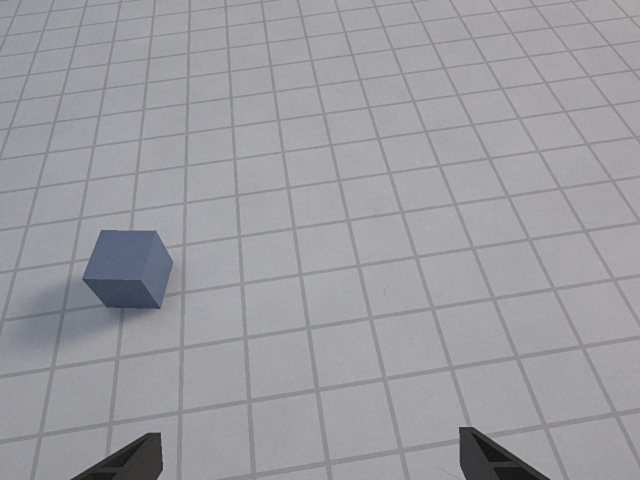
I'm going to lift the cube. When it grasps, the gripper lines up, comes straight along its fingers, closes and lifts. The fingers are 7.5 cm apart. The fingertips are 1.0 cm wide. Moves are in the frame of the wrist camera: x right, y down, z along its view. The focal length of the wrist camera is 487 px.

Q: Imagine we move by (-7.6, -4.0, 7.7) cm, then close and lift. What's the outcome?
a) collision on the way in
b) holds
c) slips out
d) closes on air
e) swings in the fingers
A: b

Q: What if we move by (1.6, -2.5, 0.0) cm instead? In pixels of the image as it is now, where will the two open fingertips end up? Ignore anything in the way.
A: (222, 354) and (522, 347)

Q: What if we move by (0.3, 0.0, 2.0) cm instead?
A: (194, 421) and (449, 416)
